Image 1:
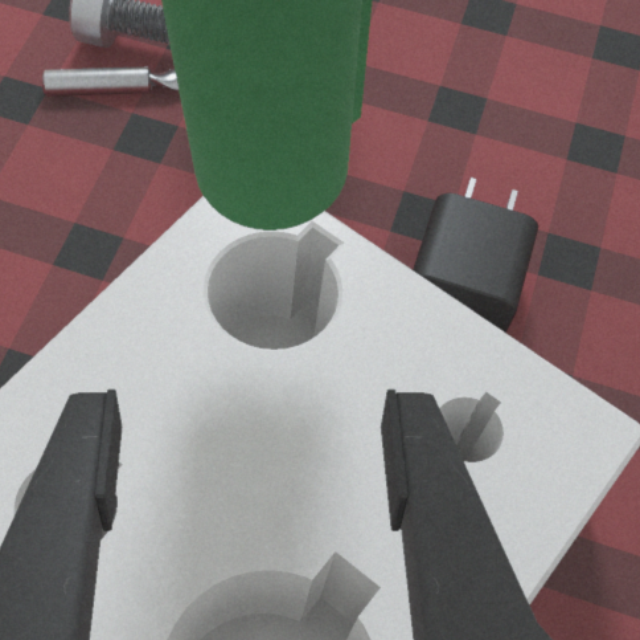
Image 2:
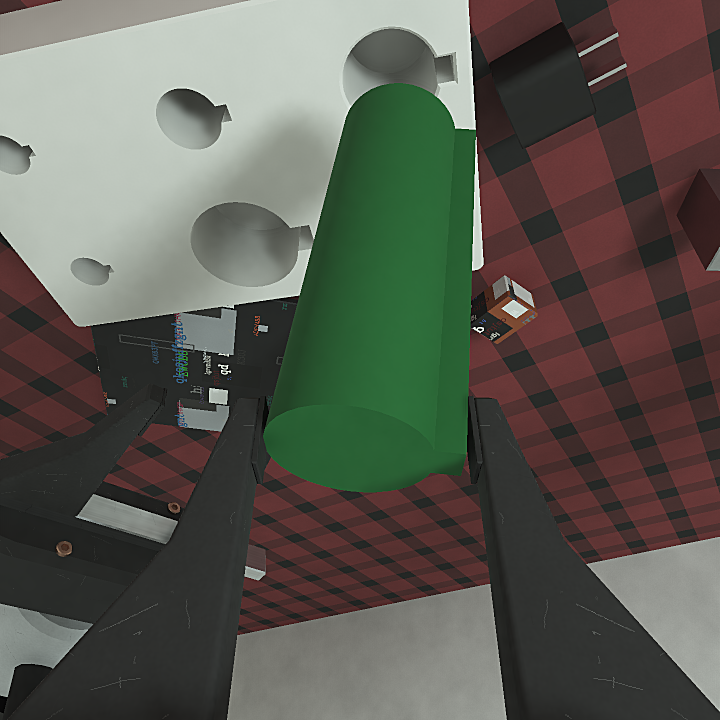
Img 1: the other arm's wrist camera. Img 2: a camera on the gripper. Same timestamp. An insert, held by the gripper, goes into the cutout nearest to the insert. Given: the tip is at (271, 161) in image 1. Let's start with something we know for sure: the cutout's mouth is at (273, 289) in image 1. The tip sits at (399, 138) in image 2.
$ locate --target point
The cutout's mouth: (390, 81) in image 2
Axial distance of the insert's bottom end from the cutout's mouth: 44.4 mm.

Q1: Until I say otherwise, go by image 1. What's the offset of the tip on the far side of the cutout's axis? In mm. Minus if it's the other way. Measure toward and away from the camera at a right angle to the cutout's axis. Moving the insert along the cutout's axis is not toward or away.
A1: 4.2
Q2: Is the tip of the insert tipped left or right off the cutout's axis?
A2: Right
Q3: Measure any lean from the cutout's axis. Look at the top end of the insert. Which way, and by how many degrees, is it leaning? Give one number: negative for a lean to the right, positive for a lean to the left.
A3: +3°
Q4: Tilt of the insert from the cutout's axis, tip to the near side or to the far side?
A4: Far side
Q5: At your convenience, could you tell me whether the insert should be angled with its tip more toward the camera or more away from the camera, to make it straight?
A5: Toward
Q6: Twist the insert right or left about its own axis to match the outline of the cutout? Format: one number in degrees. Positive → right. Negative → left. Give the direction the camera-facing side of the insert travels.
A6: 11
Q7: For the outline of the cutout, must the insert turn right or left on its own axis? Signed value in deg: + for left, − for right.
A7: -11
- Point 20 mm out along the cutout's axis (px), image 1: (276, 244)
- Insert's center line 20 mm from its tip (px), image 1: (268, 105)
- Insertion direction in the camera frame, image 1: [-0.02, 0.46, 0.89]
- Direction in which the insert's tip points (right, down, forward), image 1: [0.05, 0.35, 0.93]
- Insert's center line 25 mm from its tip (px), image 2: (390, 192)
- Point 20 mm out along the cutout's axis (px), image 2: (391, 110)
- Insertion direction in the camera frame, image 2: [0.00, -0.77, 0.64]
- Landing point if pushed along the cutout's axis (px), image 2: (394, 67)
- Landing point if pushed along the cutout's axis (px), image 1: (265, 274)
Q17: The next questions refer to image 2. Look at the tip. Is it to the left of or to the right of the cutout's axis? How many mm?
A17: 1.7 mm right
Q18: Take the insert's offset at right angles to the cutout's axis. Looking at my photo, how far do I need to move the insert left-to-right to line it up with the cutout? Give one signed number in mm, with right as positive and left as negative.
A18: -1.7 mm
